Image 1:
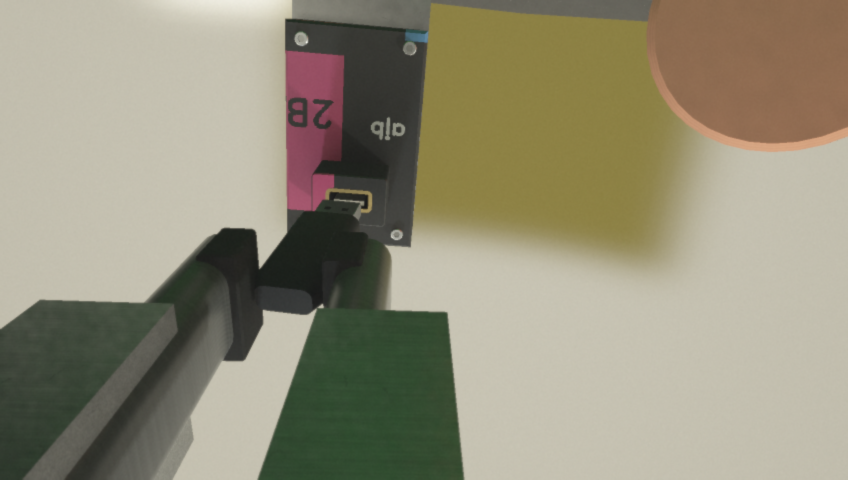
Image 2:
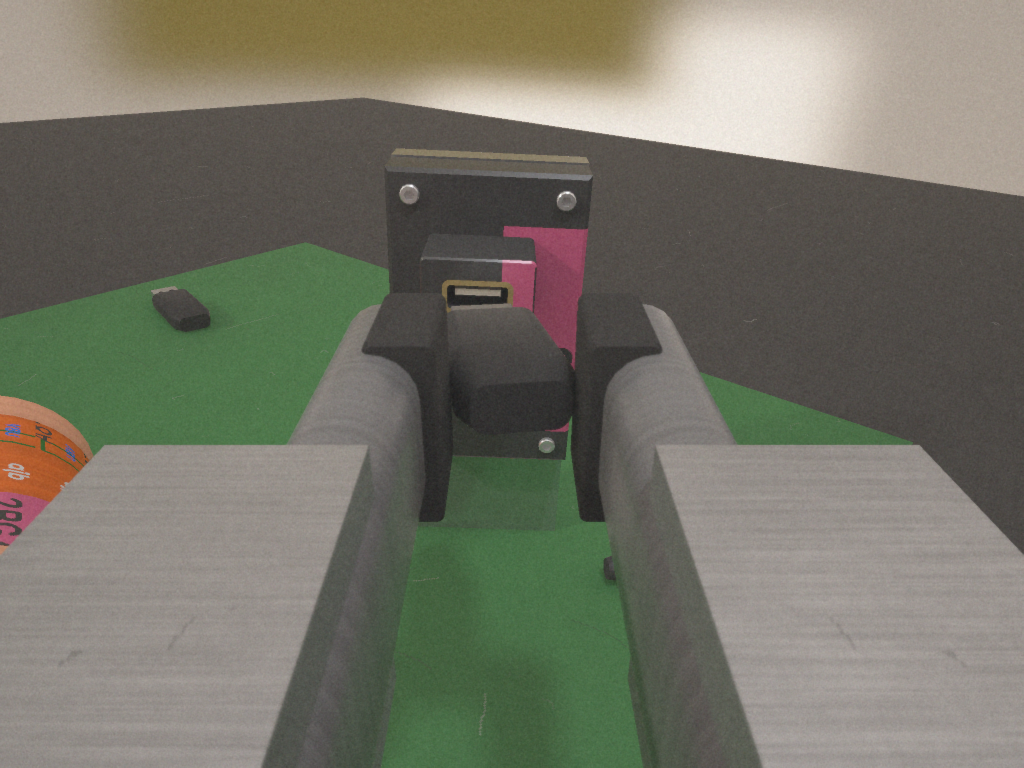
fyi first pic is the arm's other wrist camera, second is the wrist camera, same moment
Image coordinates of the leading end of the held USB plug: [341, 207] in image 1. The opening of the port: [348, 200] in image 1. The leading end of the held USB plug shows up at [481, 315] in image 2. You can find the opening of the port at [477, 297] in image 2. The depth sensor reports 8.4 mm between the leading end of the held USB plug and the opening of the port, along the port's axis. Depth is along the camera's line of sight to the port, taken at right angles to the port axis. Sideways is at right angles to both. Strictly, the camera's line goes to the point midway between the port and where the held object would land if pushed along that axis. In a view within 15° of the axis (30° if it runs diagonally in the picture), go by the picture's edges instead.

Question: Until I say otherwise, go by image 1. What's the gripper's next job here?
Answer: Swing the held USB plug's tail end 5 degrees to the right and 11 degrees nearer to the camera, pivoting on its tip. Turn it 3 degrees clockwise, as seen from its tail end. Shift the held USB plug 1.2 mm to the right. Then push it straight in.
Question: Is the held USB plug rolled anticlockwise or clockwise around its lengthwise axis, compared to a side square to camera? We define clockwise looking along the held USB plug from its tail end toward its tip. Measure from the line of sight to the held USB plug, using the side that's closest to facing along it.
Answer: anticlockwise
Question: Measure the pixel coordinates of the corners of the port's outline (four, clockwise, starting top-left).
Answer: [329, 191], [368, 194], [368, 209], [329, 206]
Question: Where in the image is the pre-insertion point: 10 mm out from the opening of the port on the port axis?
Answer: [344, 210]
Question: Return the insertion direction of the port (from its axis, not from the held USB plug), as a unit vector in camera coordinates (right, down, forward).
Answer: [-0.01, -0.38, 0.93]
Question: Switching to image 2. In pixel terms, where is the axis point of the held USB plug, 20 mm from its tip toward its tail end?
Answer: [494, 344]
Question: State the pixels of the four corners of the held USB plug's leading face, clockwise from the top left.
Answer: [450, 305], [511, 303], [511, 325], [451, 328]
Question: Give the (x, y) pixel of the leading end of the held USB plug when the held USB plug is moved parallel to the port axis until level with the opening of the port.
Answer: [482, 300]
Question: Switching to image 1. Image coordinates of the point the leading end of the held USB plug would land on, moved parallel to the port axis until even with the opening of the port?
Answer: [345, 198]
